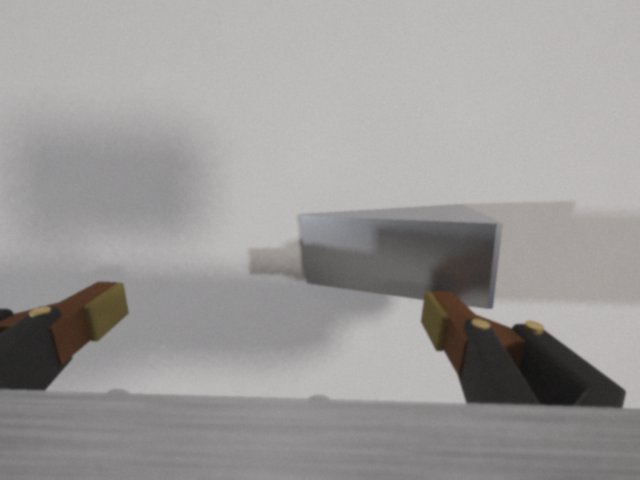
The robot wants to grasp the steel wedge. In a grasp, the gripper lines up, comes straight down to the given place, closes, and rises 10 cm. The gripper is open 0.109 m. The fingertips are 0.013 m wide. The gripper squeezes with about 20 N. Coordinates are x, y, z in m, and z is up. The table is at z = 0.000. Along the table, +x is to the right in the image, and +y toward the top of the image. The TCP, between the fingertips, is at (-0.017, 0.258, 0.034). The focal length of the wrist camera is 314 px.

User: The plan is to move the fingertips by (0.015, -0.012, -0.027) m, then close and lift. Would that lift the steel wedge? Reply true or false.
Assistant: false

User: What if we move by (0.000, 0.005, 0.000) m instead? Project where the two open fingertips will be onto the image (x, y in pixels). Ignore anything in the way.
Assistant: (124, 286) and (423, 294)

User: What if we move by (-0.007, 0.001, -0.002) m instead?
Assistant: (110, 292) and (401, 300)

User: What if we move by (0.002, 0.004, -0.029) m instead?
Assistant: (167, 258) and (407, 265)
